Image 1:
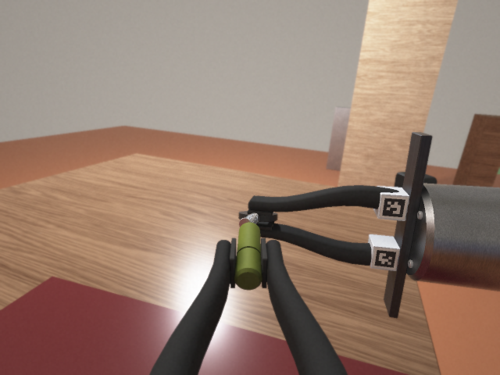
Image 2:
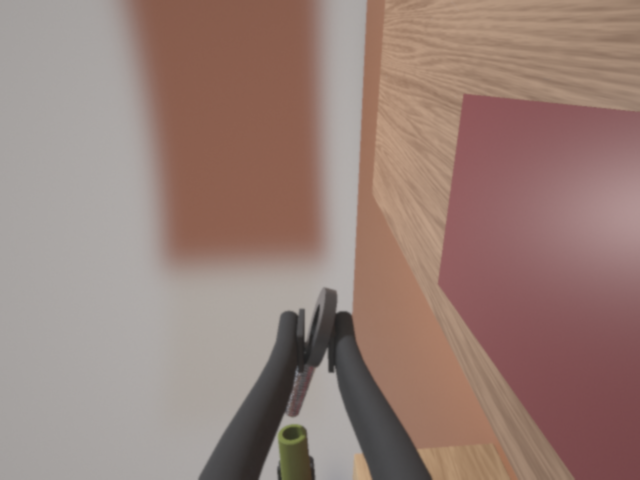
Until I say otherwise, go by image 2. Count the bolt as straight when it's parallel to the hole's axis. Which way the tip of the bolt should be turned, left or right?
It should be turned to the right.
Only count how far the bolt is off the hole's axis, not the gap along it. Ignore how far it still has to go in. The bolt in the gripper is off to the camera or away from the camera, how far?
Away from the camera, 3 mm.
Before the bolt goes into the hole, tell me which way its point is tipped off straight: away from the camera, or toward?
Away
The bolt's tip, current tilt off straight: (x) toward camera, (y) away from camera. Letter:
y
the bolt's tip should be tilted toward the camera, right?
yes
